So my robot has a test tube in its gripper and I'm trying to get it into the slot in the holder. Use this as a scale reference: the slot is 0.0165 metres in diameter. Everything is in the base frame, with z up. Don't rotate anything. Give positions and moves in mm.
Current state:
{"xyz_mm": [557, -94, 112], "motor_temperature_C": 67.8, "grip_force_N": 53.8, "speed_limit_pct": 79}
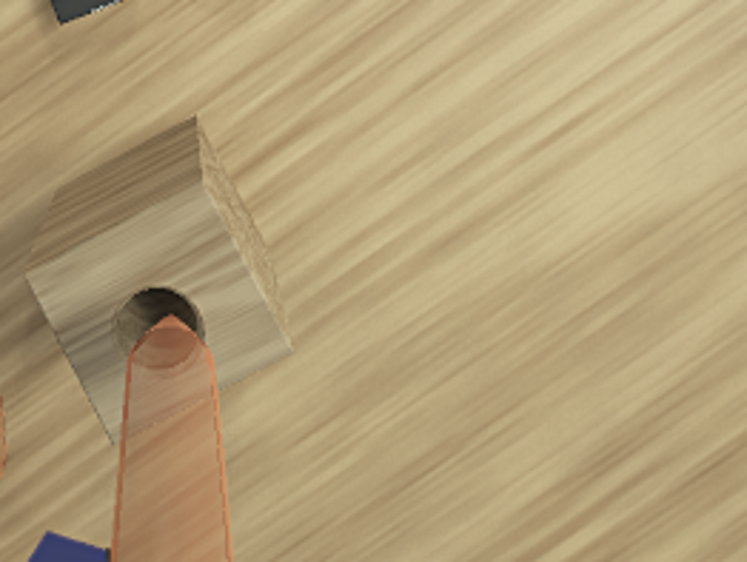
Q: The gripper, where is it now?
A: [557, -94, 112]
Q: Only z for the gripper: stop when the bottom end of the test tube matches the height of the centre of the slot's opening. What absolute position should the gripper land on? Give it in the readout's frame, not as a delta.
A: [557, -94, 109]
